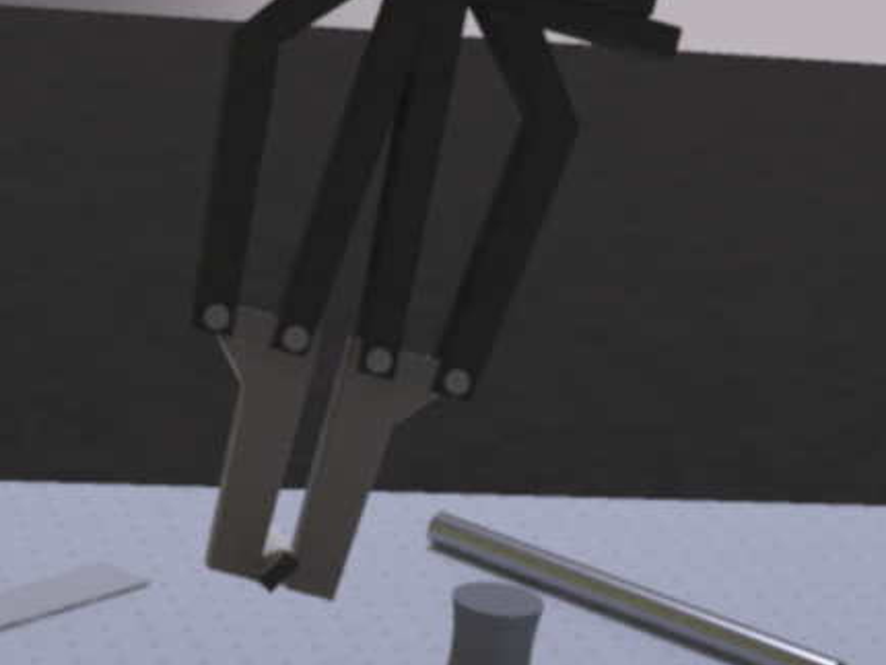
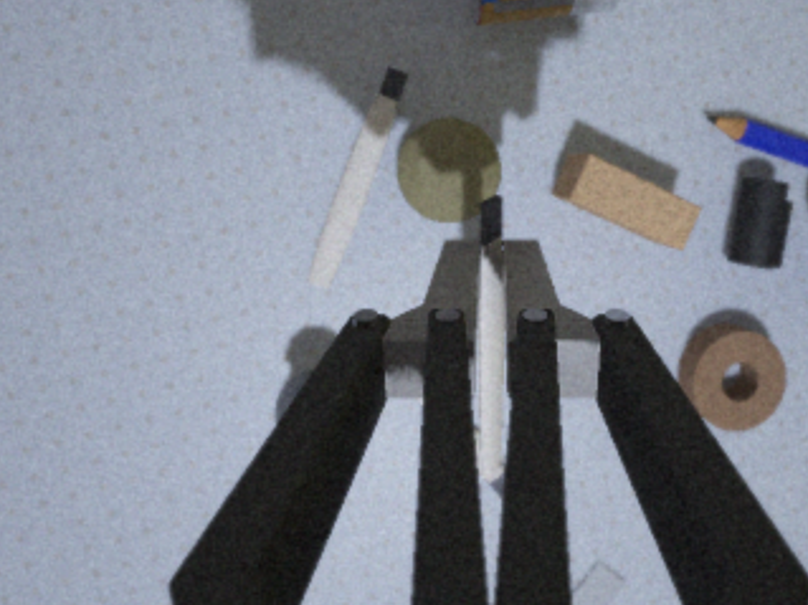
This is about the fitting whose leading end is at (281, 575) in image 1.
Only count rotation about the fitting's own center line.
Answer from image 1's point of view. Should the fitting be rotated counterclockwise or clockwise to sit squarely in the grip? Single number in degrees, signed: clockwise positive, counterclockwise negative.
-31
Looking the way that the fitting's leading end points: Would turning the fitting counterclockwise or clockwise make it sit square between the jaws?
clockwise
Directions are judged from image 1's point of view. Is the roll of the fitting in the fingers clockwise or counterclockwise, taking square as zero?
clockwise
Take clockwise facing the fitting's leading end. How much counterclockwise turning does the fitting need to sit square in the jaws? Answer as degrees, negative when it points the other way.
+31
